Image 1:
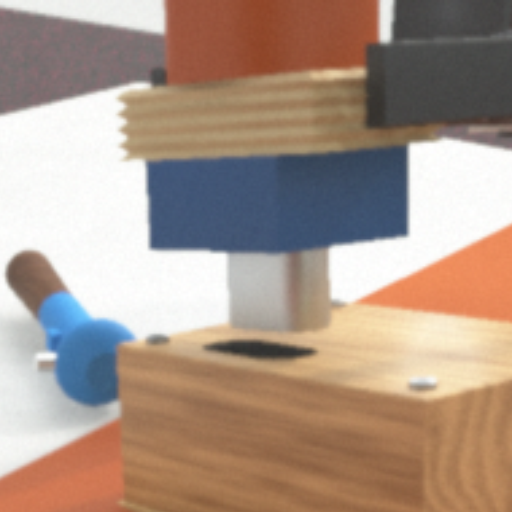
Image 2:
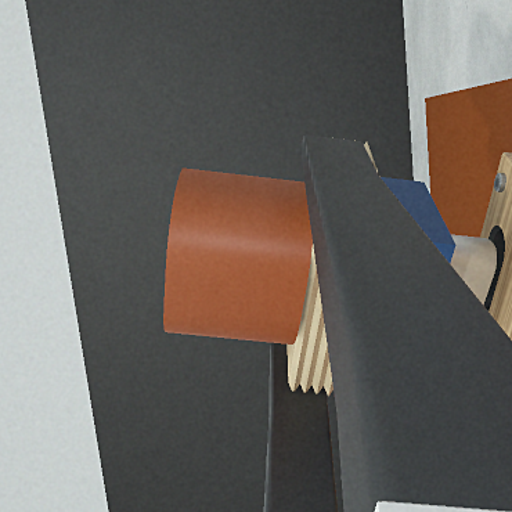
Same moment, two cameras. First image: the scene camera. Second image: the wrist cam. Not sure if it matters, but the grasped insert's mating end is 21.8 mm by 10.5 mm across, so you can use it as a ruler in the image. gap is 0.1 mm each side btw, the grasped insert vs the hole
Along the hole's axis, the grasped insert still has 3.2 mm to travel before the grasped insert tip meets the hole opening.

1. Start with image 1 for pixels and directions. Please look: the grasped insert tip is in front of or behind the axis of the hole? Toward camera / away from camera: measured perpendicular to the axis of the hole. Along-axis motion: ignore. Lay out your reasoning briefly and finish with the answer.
Image 1: leading end at [279, 327], hole at [259, 349]
Image 2: leading end at [481, 282], hole at [488, 272]
Let g be the gap along the axis, d the offset away from image 1's camera, and s the offset to the right in image 1
s ≈ 3.6 mm
In image 1 it looks 3.8 mm out along the axis: 0.98 g + 0.19 d = 3.8
In image 2 it looks 1.6 mm out along the axis: 0.95 g - 0.31 d - 0.1 s = 1.6
Solving: g = 3.2 mm, d = 3.5 mm
So: Behind

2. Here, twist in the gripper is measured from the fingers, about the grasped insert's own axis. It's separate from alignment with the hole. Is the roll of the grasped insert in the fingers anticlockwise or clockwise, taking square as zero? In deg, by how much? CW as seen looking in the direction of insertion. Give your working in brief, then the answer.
Across its leading end, its midline runs from [258, 330] to [299, 324]
Square in the fingers, that would run from [258, 330] to [299, 324]
So it's rolled about 0°
So: 0 degrees

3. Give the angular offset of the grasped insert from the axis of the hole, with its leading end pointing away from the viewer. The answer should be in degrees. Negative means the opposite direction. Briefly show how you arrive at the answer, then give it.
If it were straight, the grasped insert would be seen about 80° from end-on
It's seen about 83° from end-on
Its rear end leans 83 - 80 = 3° away from the viewer, so its leading end points toward the viewer
So: -3

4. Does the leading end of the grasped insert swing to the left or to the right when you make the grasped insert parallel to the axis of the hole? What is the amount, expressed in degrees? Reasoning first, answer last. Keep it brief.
Leading end at [279, 327]
50 mm back along its center line: [271, 32]
If it were straight, that would be at [274, 31]
The difference has a component of 2.7 px to the left
At about 5.93 px/mm, that's 2.7 / 5.93 = 0.5 mm
Its rear end leans asin(0.5 / 50) = 1° that way, so its leading end points to the right
So: Left, 1 degree

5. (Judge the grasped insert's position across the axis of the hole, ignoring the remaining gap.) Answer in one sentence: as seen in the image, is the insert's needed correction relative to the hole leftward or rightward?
Its needed correction is leftward.

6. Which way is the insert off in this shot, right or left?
It's off to the right.
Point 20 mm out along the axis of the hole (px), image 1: [256, 235]
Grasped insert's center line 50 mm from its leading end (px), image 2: [268, 260]
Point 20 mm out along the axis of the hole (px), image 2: [406, 266]
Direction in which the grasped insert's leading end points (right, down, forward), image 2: [0.99, 0.11, 0.07]
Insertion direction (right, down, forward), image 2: [1.00, 0.08, 0.01]
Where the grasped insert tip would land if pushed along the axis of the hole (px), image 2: [494, 283]
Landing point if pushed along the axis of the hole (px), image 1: [279, 344]

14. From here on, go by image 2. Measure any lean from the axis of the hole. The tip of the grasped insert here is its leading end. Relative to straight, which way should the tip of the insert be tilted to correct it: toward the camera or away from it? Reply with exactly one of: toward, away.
toward

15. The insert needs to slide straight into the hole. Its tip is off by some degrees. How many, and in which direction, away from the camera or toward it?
3 degrees, away from the camera.

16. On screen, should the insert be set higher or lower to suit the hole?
higher

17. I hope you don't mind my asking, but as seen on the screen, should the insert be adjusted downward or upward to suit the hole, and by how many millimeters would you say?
Upward, 2.5 mm
